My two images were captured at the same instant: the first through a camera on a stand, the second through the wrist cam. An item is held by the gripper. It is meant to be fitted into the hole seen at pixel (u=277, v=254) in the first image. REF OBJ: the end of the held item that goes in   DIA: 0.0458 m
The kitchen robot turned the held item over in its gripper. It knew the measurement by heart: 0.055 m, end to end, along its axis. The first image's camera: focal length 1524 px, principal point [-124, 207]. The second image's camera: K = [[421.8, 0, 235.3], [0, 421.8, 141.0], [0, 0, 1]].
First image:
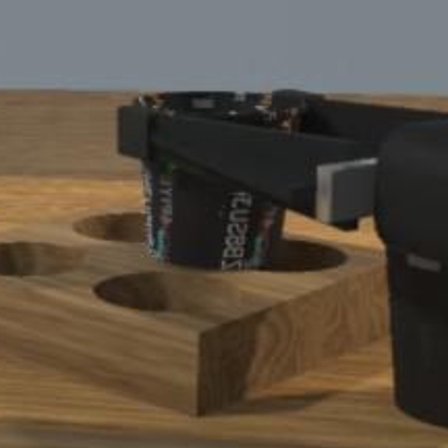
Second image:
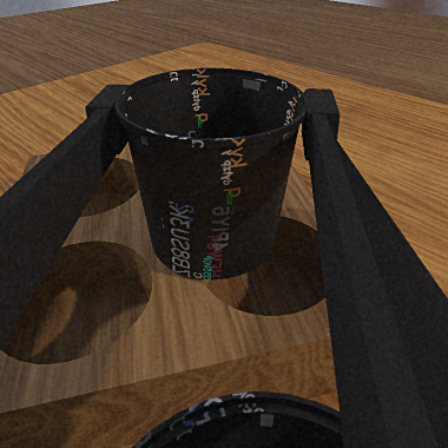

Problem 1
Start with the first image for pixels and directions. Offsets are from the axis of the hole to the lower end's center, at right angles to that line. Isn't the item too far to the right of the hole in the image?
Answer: No
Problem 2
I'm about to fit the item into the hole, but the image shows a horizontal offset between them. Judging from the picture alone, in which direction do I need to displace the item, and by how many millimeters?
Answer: Right, 22.4 mm.
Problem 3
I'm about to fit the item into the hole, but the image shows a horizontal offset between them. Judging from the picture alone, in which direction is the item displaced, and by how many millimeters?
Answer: Left, 22.4 mm.
